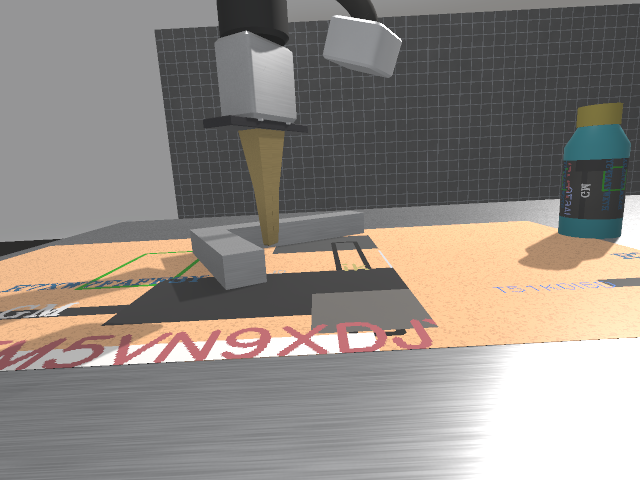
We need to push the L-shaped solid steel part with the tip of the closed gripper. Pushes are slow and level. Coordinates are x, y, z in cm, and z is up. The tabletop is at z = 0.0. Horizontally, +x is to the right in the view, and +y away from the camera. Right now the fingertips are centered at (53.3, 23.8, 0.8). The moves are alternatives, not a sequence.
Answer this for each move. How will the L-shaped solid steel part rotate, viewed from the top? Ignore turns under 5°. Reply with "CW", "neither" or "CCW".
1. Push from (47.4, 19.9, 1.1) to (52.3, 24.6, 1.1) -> neither
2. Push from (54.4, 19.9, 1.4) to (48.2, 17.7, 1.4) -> CW
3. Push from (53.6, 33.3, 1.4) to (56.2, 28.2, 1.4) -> CW
